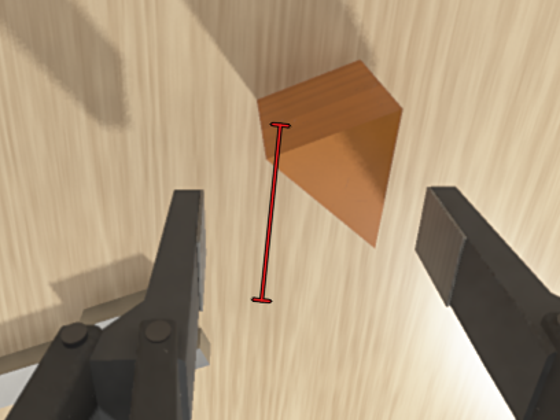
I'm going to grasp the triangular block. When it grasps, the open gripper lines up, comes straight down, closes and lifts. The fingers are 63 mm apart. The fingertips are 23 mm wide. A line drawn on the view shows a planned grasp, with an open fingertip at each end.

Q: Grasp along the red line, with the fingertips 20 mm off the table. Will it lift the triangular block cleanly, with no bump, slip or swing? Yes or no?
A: No
